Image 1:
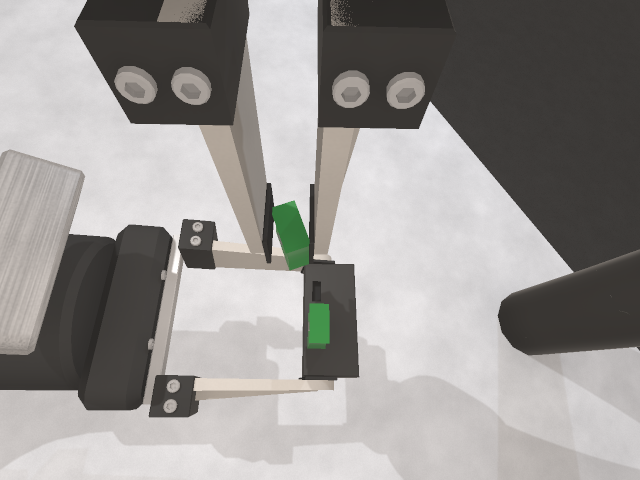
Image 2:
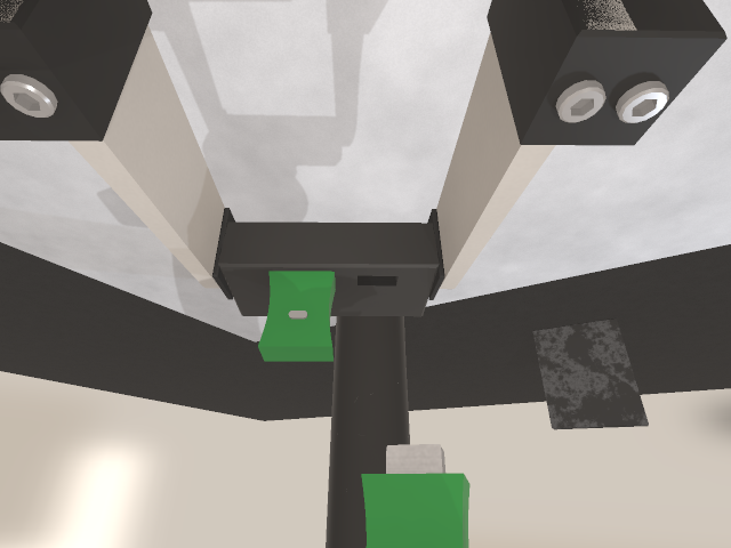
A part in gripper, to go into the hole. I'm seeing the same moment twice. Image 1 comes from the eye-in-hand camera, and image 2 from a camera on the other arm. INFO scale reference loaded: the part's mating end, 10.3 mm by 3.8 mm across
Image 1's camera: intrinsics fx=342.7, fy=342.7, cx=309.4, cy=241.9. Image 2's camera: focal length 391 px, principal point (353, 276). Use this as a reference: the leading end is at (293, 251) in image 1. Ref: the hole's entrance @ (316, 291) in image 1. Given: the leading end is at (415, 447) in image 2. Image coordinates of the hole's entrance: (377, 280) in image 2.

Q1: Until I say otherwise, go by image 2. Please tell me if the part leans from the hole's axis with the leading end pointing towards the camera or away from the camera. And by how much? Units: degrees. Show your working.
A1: If it were straight, the part would be seen about 79° from end-on
It's seen about 76° from end-on
Its back end leans 79 - 76 = 3° towards the camera, so its leading end points away from the camera
Answer: 3° away
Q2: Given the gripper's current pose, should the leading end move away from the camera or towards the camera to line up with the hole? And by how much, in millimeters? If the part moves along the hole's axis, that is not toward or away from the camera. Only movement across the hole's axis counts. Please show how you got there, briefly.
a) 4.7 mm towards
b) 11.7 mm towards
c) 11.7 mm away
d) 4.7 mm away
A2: Image 2: leading end at (415, 447), hole at (377, 280)
Image 1: leading end at (293, 251), hole at (316, 291)
Let g be the gap along the axis, d the offset away from image 2's camera, and s the offset to the right in image 2
s ≈ 6.1 mm
In image 2 it looks 32.2 mm out along the axis: 0.83 g + 0.56 d - 0.02 s = 32.2
In image 1 it looks -13.1 mm across the axis (right is positive): 0.95 d - 0.32 s = -13.1
Solving: g = 46.9 mm, d = -11.7 mm
Answer: c
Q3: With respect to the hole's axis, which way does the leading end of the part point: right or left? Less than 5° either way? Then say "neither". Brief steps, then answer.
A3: Leading end at (415, 447)
10 mm back along its center line: (417, 507)
If it were straight, that would be at (420, 507)
The difference has a component of 3.5 px left
At about 5.71 px/mm, that's 3.5 / 5.71 = 0.6 mm
Its back end leans asin(0.6 / 10) = 3° that way, so its leading end points right
Answer: neither
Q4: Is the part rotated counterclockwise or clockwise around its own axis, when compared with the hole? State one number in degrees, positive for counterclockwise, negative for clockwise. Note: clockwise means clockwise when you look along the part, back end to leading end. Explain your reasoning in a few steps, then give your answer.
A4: Across its leading end, its midline runs from (390, 447) to (441, 446)
Matched to the hole, that would run from (389, 445) to (440, 448)
So it's rolled about 20° counterclockwise
Answer: 20
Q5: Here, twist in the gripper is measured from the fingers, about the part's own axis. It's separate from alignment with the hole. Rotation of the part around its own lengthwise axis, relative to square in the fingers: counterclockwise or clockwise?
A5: Counterclockwise
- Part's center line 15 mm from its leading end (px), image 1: (292, 239)
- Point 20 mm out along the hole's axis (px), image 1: (318, 280)
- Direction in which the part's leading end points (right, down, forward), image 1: [0.00, 0.33, 0.94]
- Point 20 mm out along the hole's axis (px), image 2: (380, 345)
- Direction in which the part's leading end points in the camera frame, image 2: [0.06, -0.80, 0.60]
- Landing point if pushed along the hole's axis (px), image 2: (398, 254)
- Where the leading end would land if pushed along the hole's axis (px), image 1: (294, 282)
